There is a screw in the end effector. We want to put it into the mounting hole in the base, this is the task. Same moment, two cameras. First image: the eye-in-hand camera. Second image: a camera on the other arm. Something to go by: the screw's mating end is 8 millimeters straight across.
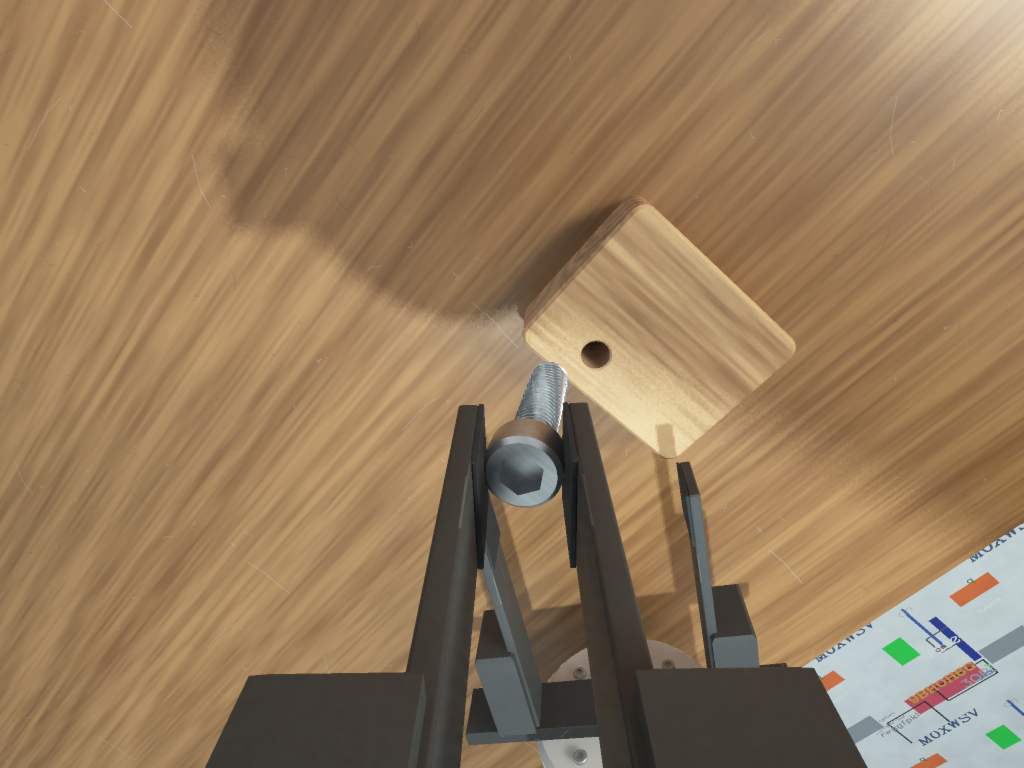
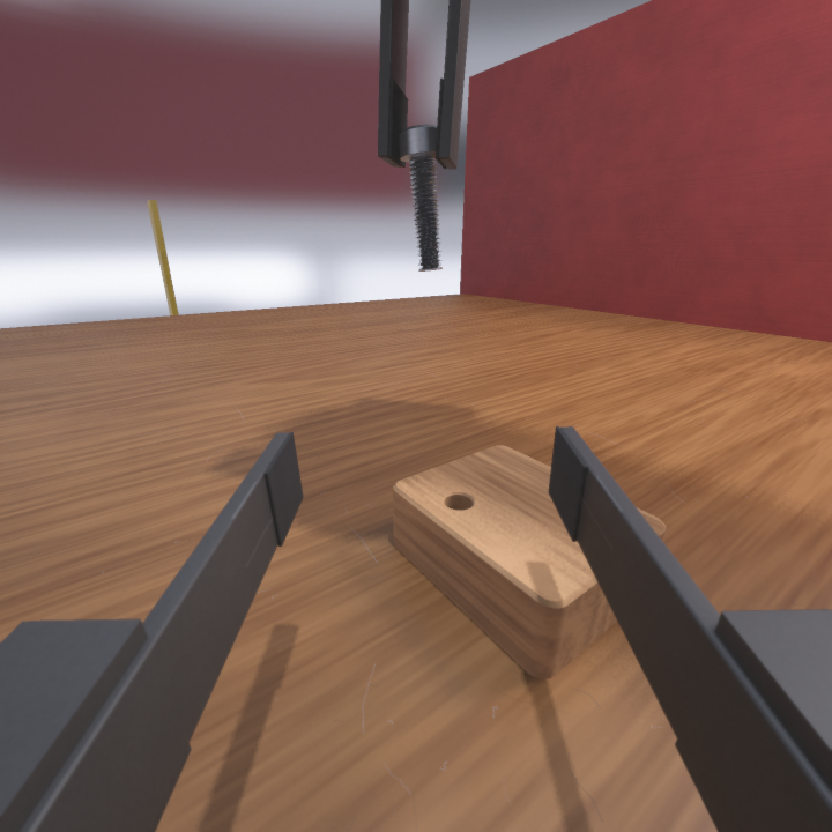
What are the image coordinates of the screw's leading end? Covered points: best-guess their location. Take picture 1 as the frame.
[549, 379]
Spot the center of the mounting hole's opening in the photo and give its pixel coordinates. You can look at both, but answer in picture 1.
[595, 355]
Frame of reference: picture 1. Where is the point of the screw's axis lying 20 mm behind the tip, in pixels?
[537, 422]
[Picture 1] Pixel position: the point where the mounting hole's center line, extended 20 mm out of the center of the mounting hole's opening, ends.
[599, 380]
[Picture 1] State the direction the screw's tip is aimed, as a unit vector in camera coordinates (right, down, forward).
[0.17, -0.38, 0.91]
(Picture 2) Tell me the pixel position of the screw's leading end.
[430, 270]
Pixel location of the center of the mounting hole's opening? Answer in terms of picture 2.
[458, 500]
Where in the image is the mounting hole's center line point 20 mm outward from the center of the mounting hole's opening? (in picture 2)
[461, 445]
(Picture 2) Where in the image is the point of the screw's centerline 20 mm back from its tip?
[425, 200]
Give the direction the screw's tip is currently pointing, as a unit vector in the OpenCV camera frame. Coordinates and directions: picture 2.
[0.10, 0.94, 0.34]
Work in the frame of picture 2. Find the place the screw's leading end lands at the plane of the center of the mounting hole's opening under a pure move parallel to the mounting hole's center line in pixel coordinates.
[426, 465]
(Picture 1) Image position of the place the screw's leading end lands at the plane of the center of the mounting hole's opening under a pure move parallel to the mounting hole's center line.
[550, 291]
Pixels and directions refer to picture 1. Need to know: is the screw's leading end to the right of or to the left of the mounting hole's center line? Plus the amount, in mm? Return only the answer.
11.9 mm left
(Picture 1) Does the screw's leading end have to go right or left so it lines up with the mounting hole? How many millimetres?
11.9 mm right
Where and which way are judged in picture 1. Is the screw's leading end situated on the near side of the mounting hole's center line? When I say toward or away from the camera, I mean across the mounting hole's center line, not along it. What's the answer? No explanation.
yes
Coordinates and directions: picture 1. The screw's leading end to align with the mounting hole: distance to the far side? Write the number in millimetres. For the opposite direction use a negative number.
22.5
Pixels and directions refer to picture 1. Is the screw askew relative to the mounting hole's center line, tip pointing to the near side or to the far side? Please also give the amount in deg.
1° to the far side
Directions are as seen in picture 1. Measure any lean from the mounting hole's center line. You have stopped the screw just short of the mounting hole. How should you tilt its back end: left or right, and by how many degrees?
Right, 6°
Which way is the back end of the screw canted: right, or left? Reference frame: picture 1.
It's canted left.
